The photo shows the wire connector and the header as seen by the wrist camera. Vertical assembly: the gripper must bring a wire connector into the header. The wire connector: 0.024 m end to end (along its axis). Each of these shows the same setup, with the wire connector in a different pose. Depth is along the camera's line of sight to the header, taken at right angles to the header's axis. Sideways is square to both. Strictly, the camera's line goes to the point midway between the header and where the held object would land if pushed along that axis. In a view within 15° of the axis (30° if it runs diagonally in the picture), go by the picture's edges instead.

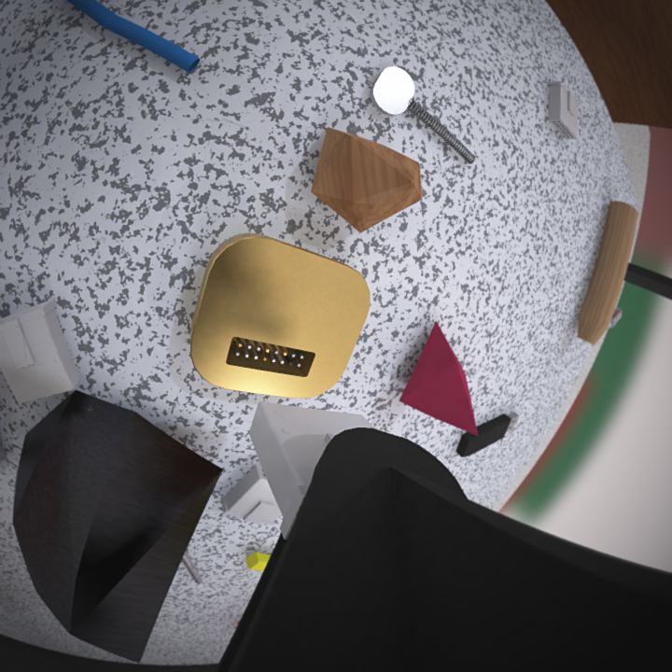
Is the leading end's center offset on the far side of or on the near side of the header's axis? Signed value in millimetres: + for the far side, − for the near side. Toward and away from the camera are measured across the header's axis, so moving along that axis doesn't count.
2.0

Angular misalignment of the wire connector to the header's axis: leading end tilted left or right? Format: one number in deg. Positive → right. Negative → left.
-3

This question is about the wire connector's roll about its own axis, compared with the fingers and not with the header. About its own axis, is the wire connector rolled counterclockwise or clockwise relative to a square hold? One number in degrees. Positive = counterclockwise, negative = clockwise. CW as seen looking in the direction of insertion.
-2

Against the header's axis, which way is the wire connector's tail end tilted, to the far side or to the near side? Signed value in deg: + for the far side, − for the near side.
-4

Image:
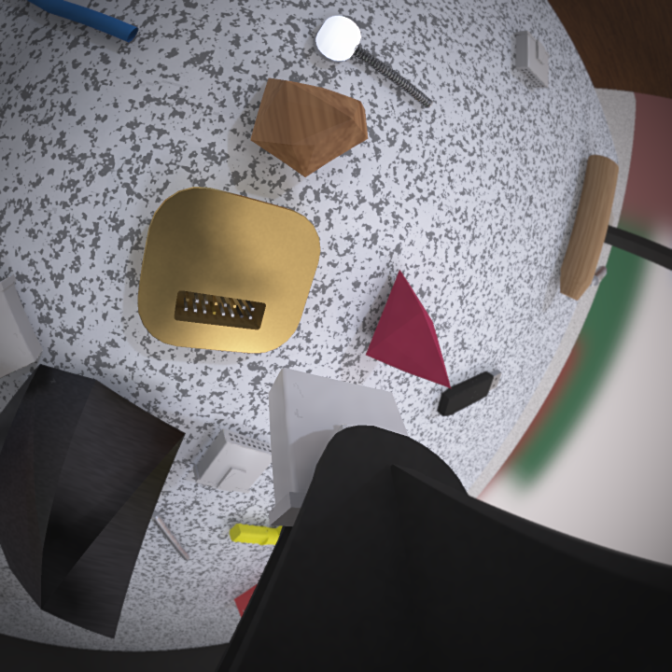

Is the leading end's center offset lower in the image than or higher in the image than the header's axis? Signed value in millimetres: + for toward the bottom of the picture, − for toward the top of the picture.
6.3

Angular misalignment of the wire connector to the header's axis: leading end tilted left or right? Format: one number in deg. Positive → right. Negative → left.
17

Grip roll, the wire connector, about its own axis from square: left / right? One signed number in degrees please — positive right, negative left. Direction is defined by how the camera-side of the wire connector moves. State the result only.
1

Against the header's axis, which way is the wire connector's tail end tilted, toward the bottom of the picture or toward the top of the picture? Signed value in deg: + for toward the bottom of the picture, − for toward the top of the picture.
11

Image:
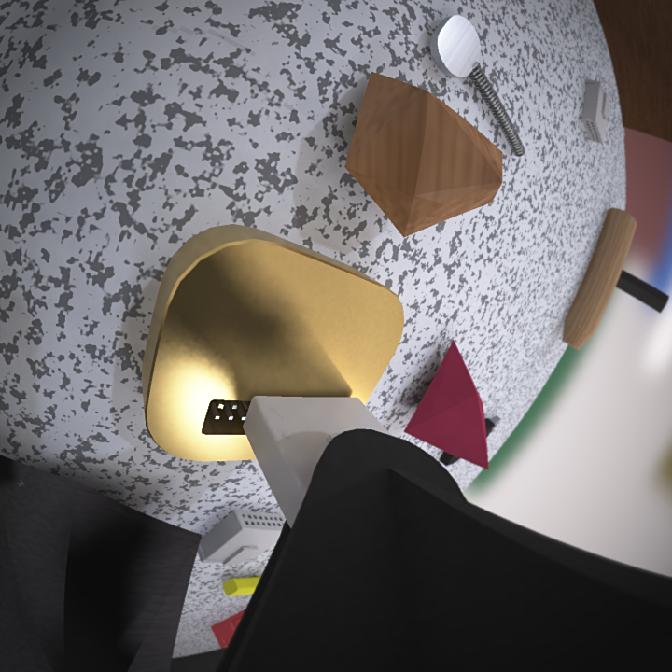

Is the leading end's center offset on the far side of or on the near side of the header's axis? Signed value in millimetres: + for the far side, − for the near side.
3.1

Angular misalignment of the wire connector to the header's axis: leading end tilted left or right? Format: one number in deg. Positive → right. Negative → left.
1

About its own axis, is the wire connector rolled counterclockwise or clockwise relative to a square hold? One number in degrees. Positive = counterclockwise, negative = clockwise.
0

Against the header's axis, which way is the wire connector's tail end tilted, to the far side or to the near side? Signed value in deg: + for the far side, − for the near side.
-1

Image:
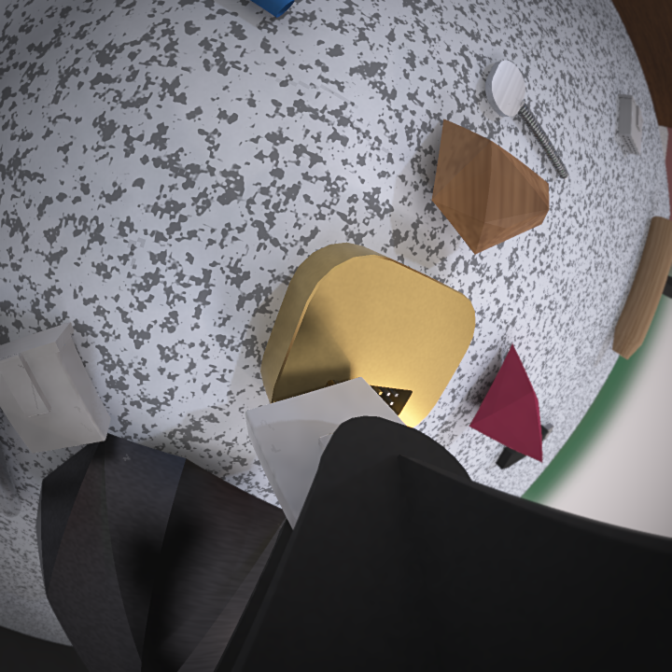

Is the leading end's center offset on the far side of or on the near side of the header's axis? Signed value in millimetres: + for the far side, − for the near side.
-11.0

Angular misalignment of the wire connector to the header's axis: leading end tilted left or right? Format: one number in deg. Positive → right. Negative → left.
-4

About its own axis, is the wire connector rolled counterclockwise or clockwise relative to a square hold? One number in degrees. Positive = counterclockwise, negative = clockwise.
22

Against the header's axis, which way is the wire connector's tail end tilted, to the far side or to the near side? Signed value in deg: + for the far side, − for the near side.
8

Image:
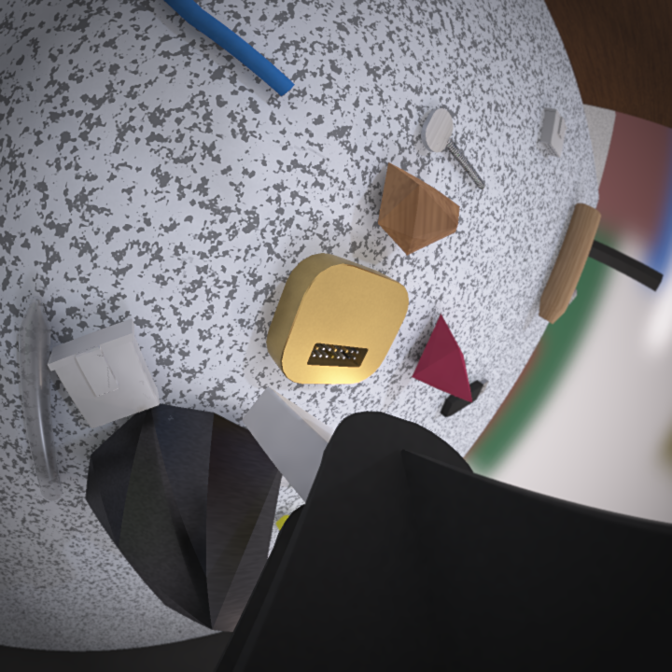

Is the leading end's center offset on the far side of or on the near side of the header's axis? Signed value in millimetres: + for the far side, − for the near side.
-27.6

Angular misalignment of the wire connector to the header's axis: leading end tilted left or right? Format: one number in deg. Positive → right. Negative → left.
-8

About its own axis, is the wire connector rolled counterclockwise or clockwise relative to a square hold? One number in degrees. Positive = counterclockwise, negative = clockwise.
-29

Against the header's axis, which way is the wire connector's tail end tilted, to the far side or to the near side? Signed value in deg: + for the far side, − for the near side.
-7
